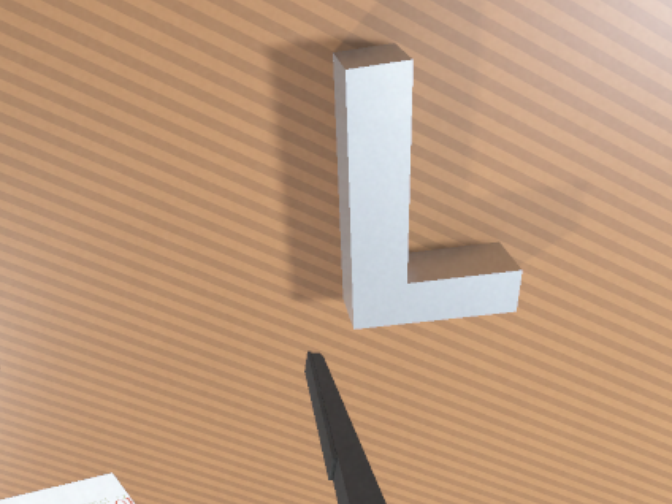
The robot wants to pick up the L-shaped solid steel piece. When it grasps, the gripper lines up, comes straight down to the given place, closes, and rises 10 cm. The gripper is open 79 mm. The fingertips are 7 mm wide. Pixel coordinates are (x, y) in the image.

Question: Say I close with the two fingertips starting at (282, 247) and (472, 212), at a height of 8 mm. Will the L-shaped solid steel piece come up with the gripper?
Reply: Yes
